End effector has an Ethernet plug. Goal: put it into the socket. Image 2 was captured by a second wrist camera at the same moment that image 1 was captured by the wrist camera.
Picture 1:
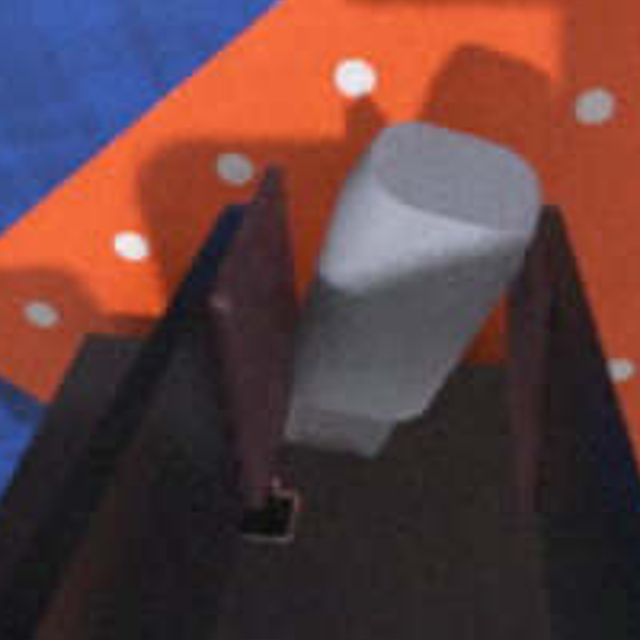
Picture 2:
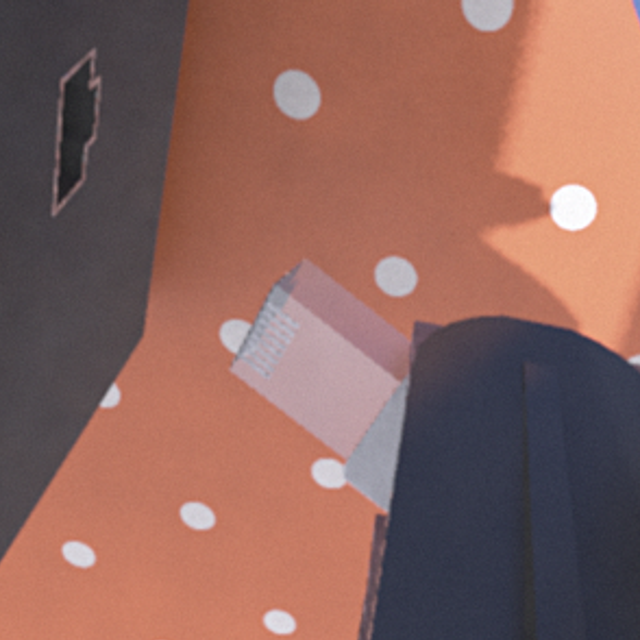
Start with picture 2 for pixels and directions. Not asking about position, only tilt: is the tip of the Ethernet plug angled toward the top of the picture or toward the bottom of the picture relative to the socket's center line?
Up
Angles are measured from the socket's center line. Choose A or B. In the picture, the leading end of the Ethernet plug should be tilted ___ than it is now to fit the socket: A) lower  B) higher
A
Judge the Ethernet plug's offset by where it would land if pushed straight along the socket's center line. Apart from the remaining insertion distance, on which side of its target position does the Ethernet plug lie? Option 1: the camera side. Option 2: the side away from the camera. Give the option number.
2
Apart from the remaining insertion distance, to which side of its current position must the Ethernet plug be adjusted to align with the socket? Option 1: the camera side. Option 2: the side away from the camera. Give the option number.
1
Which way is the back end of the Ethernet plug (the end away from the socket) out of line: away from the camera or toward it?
Toward it
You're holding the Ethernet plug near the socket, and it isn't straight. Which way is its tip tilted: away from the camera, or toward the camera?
away
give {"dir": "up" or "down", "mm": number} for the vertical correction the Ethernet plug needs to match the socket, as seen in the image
{"dir": "up", "mm": 9.5}
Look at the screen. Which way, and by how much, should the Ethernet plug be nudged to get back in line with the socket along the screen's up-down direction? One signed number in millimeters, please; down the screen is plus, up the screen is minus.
-9.5 mm
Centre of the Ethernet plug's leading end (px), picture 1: [332, 425]
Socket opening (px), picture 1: [249, 514]
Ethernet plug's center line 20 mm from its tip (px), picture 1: [371, 349]
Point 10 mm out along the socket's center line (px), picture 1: [246, 470]
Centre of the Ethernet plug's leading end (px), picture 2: [266, 313]
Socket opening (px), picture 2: [73, 133]
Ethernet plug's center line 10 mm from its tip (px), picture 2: [347, 377]
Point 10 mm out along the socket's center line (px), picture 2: [182, 173]
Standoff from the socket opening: 19.9 mm
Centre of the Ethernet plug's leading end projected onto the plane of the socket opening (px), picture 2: [66, 242]
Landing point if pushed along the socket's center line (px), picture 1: [330, 517]
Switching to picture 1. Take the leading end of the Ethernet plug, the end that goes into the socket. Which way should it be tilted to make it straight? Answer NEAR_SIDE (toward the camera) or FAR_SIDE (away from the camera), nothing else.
NEAR_SIDE
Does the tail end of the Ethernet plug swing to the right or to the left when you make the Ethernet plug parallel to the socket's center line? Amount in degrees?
10° left
